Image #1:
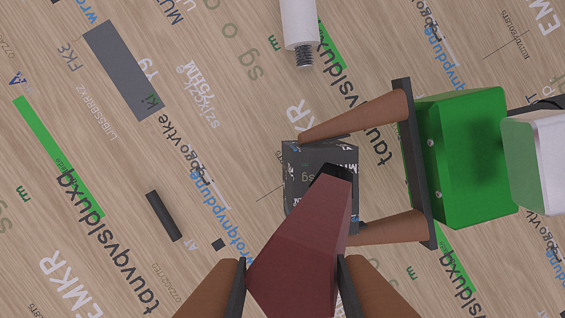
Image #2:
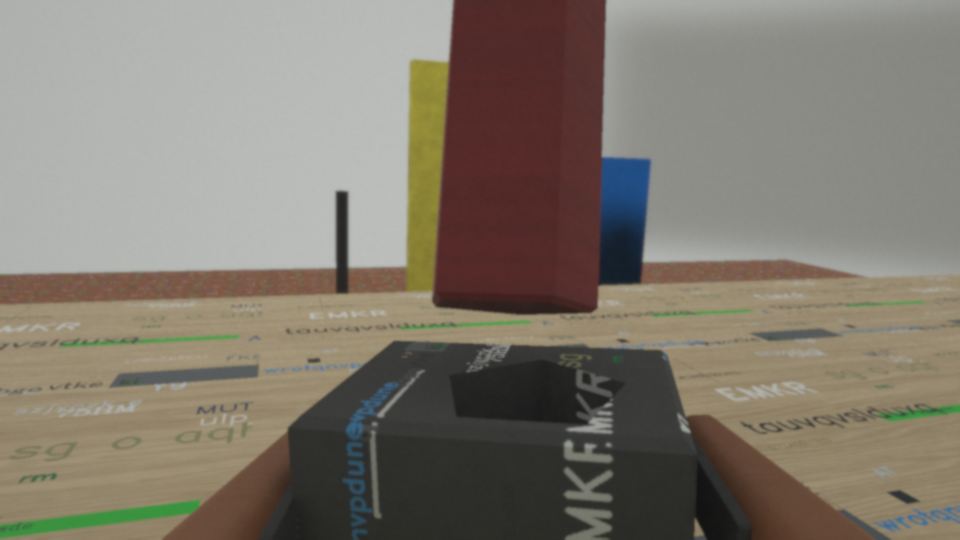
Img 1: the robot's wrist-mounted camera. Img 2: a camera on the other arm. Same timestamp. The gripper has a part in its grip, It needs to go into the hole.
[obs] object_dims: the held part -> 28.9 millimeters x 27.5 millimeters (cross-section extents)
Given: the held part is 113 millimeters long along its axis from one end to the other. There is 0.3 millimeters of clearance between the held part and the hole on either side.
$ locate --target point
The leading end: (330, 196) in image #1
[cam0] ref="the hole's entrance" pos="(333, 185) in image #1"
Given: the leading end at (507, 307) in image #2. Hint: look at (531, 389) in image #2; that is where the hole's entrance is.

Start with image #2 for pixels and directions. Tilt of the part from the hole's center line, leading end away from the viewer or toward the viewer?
Toward
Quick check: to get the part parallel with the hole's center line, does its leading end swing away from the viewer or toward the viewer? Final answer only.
Away
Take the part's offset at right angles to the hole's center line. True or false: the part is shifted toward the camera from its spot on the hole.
False
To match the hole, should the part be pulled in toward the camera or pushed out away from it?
Pulled in
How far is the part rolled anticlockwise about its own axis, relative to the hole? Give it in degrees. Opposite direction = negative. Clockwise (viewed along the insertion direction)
0
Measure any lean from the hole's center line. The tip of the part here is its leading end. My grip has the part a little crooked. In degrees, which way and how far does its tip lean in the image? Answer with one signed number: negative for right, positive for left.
4°
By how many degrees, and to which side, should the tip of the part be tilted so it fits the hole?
4° to the right
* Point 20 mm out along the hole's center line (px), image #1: (341, 192)
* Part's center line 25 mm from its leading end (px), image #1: (325, 207)
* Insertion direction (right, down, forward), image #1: [-0.10, -0.12, 0.99]
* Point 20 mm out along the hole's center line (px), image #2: (530, 264)
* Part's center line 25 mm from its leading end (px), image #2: (515, 161)
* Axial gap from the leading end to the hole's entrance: 12.1 mm
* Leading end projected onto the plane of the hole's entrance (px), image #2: (508, 378)
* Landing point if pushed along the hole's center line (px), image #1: (326, 192)
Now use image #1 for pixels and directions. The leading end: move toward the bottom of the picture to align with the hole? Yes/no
No
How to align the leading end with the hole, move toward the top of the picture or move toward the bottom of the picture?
Up
